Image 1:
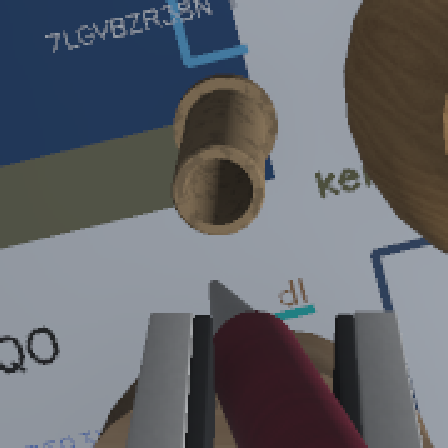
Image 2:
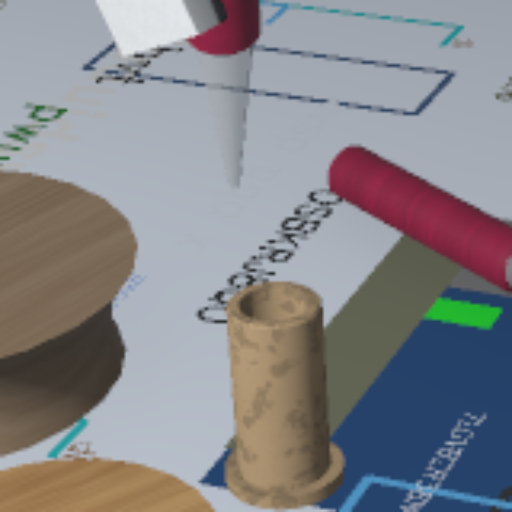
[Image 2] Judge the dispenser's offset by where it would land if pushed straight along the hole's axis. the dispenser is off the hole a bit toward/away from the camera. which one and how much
away, 3.6 mm

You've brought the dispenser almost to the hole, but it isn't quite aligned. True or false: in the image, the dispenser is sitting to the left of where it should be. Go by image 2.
True

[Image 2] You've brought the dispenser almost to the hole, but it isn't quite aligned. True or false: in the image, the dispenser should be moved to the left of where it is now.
False

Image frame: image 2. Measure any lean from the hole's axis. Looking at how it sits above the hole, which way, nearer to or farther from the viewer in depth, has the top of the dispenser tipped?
Toward the viewer

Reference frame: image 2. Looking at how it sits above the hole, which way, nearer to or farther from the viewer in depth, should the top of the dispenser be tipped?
Away from the viewer
